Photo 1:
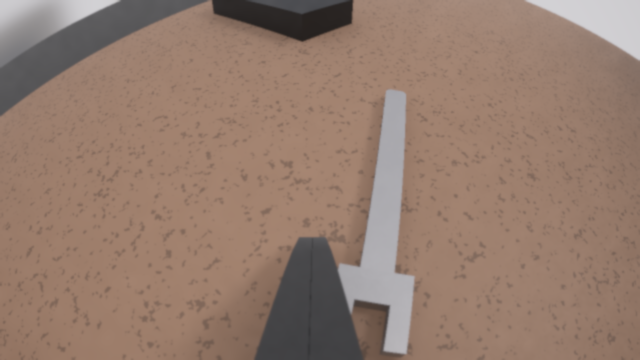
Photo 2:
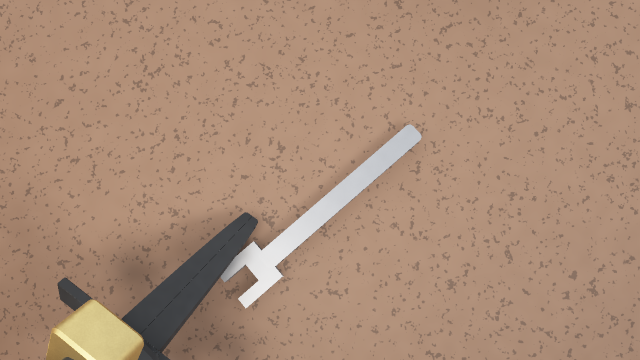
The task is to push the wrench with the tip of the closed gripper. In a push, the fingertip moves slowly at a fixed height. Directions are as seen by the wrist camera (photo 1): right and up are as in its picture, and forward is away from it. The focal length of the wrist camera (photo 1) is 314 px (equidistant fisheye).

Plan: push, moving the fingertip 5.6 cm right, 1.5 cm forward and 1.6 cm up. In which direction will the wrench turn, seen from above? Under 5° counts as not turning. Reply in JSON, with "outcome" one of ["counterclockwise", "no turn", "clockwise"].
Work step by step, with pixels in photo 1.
The push goes from (312, 243) to (416, 206).
In photo 1, it goes mostly right.
The center of mass is at (386, 193).
The push's line passes below the center of mass.
Pushing right, below the center of mass, turns it counterclockwise.
Answer: {"outcome": "counterclockwise"}

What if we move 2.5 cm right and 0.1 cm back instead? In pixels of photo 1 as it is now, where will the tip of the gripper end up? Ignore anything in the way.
(364, 243)
